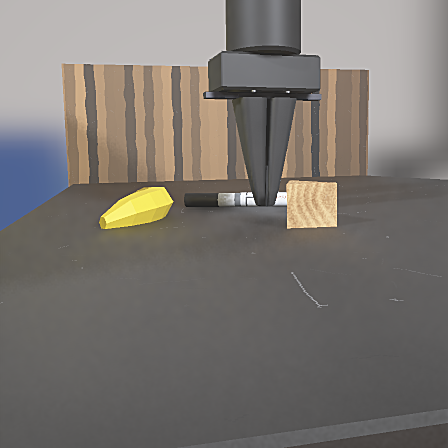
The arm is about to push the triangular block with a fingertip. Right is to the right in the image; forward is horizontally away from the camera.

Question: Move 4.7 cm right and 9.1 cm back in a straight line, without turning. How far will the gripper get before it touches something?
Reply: About 3.3 cm
